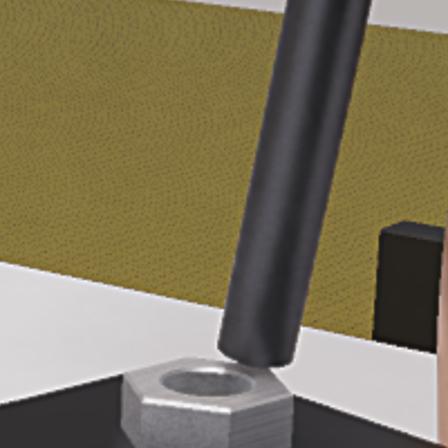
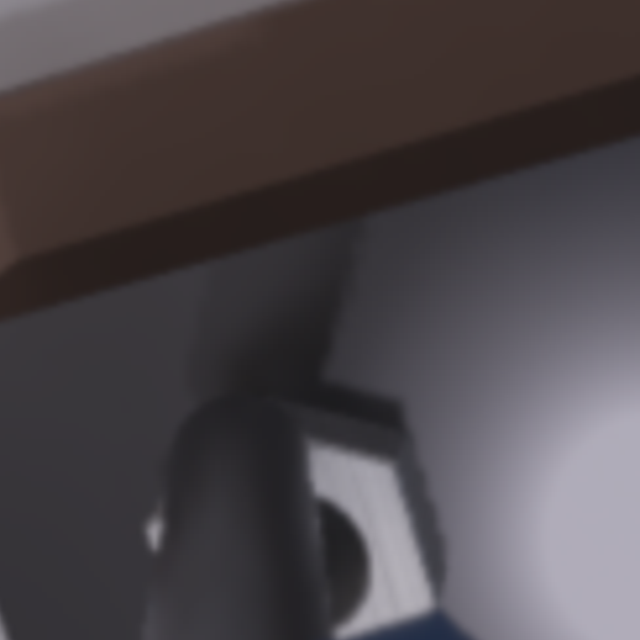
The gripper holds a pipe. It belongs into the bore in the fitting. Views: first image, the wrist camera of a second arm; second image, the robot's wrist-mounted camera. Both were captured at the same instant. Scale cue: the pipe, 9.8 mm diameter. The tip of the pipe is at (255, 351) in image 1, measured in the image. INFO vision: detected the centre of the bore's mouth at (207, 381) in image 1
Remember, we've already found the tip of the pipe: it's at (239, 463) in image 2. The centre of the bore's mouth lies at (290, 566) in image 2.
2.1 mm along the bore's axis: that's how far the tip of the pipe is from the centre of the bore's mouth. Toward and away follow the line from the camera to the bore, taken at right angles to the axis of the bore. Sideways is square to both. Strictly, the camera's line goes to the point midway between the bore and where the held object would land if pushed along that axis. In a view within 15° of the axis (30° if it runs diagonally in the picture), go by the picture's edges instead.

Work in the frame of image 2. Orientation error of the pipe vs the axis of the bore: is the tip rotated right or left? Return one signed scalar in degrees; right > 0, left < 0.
-7

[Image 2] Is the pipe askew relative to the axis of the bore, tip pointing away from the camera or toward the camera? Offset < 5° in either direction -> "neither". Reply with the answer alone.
away

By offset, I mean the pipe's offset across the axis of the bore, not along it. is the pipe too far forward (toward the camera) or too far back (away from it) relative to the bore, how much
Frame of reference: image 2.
too far forward, 6.1 mm

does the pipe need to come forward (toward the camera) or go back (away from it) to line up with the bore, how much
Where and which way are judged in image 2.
back, 6.1 mm

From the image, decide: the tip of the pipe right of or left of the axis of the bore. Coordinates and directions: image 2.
left

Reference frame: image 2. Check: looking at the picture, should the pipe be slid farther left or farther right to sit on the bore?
Farther right
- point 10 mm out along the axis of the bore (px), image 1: (211, 303)
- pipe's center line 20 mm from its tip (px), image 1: (286, 203)
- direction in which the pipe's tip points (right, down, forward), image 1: [-0.14, 0.87, 0.47]
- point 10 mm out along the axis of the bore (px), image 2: (268, 619)
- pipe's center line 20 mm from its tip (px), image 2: (239, 545)
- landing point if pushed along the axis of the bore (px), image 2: (244, 454)
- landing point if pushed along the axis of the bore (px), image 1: (254, 367)

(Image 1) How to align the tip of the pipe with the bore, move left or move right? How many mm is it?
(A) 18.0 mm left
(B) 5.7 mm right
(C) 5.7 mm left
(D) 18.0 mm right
C

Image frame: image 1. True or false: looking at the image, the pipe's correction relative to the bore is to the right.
False
